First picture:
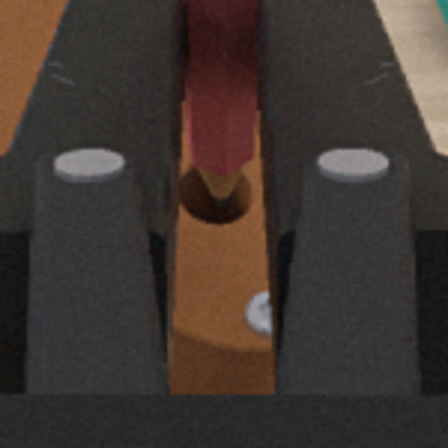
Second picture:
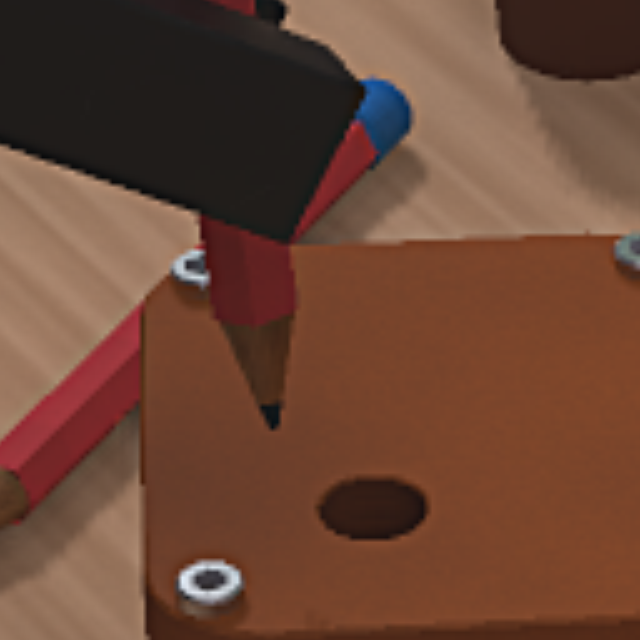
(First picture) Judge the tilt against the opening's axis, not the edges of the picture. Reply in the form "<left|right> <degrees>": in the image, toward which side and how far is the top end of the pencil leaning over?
left 6

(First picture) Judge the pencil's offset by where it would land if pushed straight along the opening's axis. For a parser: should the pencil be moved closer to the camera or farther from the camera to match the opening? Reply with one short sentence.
It should be moved farther from the camera.

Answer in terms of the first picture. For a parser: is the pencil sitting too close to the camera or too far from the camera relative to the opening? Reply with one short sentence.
It is too close to the camera.

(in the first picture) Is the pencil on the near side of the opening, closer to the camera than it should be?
Yes

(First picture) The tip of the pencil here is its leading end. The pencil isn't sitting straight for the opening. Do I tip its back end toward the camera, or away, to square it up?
Away

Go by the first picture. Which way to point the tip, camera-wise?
Toward the camera.

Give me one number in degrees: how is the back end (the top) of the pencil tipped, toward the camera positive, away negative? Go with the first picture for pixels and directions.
+4°
